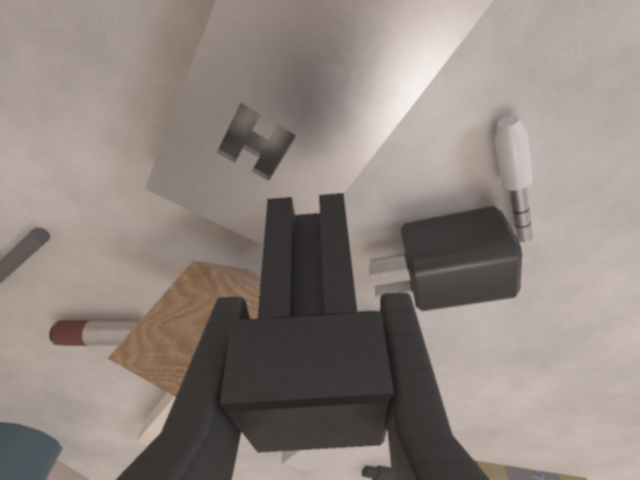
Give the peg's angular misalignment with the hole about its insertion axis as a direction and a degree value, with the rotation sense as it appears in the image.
anticlockwise 36 deg
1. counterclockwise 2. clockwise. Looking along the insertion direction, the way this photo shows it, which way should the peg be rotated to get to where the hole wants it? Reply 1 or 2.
2
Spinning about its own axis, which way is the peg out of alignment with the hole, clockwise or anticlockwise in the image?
It's out anticlockwise.
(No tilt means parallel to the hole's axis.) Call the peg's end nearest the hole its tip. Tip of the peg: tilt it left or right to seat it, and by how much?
Right by 7°
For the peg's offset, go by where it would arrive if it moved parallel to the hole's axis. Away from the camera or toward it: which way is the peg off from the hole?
away
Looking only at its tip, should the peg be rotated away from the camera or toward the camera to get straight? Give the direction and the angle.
Away from the camera, 8°
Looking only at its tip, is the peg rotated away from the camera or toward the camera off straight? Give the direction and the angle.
Toward the camera, 8°
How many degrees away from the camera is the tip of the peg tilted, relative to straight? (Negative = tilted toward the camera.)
-8°
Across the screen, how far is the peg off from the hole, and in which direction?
21.5 mm to the right
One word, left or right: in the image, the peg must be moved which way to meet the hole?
left
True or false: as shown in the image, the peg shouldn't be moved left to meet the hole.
False
